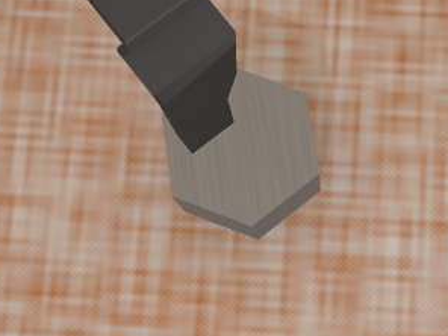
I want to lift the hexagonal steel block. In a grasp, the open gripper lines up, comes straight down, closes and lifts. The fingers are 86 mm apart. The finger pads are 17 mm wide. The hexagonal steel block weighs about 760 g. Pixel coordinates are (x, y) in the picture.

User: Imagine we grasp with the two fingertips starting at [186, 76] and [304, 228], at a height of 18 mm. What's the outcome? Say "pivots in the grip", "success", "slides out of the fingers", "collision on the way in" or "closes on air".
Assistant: success
